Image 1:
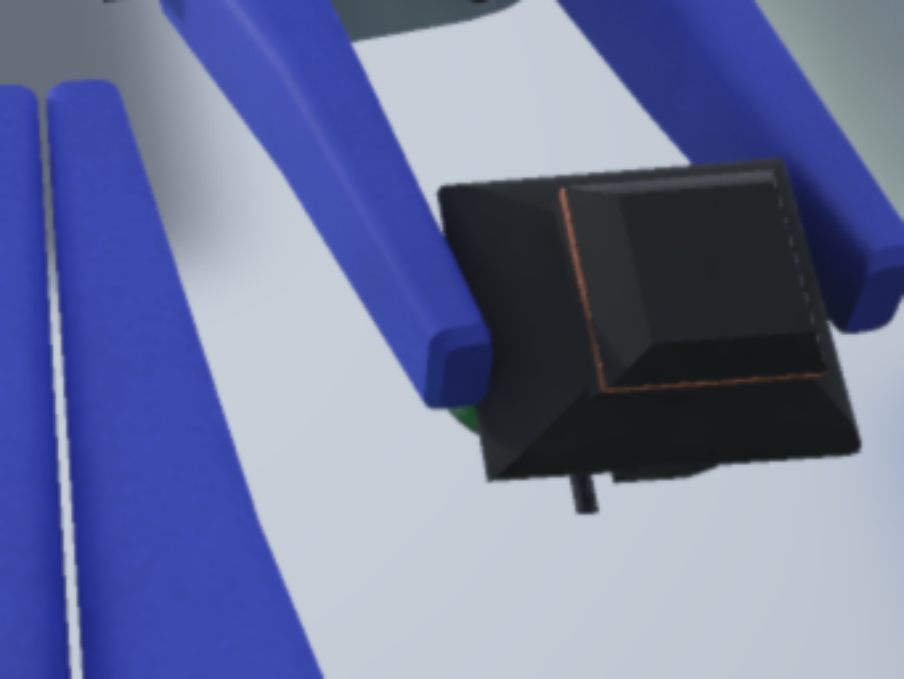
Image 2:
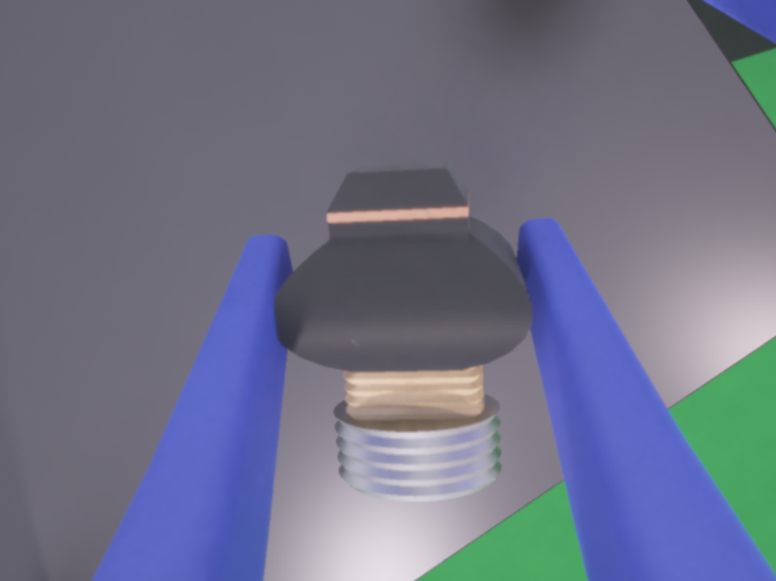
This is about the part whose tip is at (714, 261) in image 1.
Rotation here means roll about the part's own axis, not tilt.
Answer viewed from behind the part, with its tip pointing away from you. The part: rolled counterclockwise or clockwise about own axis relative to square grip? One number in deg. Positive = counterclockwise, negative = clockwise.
6
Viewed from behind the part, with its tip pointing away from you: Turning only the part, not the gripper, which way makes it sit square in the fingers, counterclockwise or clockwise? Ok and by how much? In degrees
clockwise, 6 degrees
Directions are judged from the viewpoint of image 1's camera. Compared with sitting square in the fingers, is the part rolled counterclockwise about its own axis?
no
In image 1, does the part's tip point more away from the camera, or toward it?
toward
